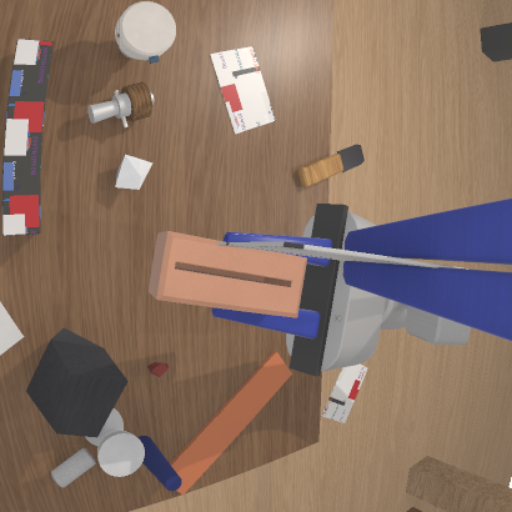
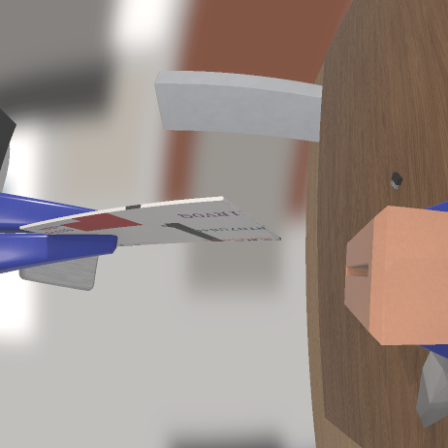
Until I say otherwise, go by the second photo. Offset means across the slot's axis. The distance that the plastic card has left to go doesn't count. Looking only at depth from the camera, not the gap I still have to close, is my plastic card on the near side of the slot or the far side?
It's on the near side.
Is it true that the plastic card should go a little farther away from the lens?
Yes
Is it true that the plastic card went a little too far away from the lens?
No
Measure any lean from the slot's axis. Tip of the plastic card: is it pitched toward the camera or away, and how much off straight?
Toward, 7.4°
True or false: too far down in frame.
False
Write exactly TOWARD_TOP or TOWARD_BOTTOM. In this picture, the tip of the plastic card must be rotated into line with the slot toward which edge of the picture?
TOWARD_BOTTOM
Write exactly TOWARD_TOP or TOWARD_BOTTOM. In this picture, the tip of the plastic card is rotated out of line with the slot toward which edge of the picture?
TOWARD_TOP
